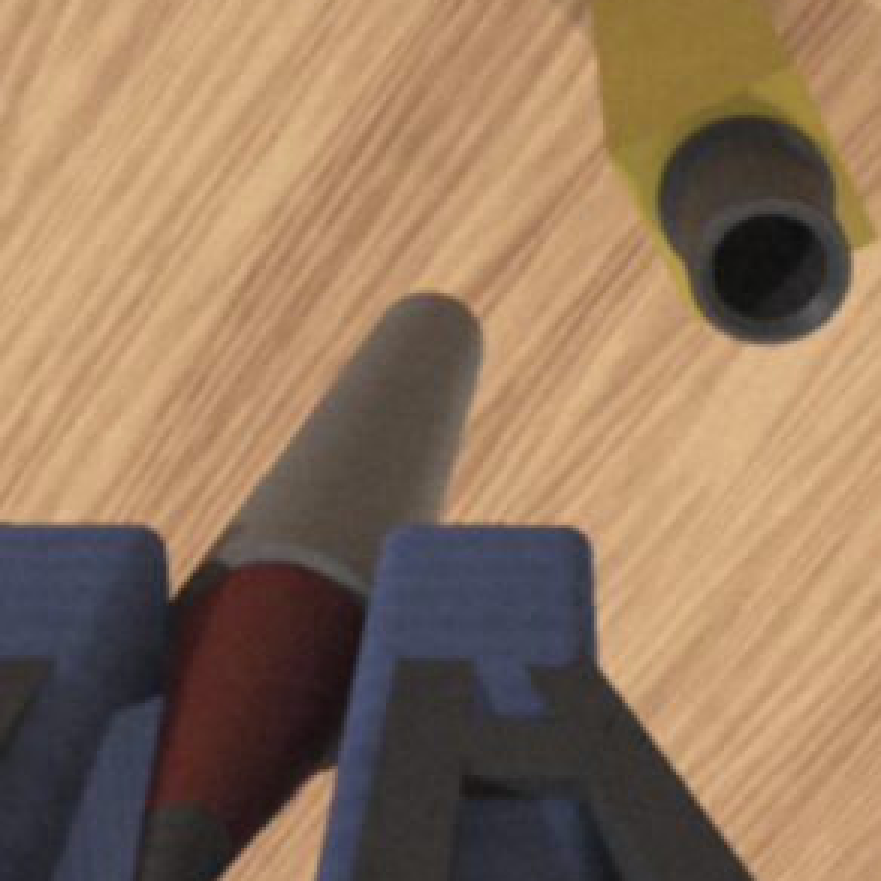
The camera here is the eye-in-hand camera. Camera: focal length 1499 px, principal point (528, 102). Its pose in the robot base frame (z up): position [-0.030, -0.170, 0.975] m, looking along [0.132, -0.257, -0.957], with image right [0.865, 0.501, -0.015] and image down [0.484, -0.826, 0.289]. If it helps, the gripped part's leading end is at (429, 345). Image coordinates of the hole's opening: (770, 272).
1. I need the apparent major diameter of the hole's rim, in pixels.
117
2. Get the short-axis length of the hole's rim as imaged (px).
106
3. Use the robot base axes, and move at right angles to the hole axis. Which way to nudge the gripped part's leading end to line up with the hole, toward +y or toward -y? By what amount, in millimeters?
23.9 mm +y
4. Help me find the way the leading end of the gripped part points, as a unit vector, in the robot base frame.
[0.14, -0.23, -0.96]
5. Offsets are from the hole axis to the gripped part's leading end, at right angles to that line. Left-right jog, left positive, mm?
-37.7 mm
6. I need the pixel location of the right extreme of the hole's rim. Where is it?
(829, 268)
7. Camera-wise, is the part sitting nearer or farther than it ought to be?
farther
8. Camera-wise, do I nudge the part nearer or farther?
nearer
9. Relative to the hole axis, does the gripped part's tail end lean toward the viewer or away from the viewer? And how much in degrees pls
15° toward
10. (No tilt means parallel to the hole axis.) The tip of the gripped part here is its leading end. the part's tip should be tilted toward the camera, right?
yes
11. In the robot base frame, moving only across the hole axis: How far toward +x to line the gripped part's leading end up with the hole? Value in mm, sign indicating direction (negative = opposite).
29.2
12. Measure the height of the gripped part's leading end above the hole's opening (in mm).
6.2
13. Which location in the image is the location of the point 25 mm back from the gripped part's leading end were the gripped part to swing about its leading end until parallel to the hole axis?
(407, 466)
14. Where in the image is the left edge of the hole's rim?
(712, 276)
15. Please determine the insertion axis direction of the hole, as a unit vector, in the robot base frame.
[0.00, 0.00, -1.00]
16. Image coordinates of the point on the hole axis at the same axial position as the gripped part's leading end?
(778, 295)
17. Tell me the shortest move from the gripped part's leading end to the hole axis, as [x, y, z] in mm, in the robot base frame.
[29.2, 23.9, 0.0]
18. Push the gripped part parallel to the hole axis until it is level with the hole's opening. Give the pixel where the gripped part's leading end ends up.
(433, 320)
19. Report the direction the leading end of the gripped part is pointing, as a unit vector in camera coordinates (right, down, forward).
[0.02, -0.02, 1.00]
